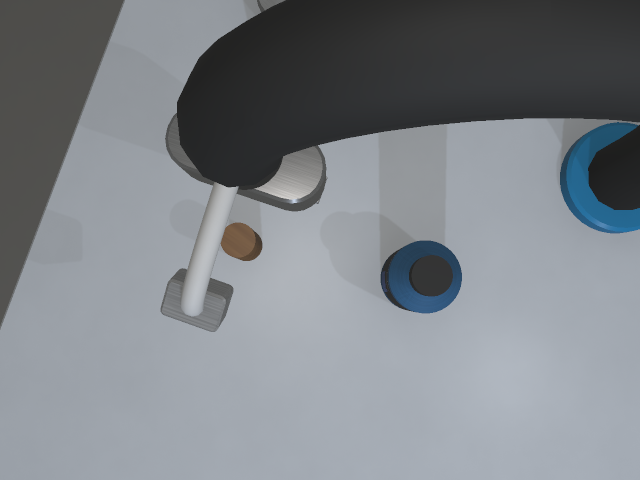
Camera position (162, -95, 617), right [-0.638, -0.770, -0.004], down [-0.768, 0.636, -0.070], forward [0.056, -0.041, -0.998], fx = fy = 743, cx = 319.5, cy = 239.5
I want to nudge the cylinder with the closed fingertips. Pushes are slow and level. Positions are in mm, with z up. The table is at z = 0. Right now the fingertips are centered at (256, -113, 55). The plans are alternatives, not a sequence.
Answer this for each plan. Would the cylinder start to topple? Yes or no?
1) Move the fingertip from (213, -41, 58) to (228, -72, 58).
Yes
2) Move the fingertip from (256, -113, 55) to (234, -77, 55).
Yes
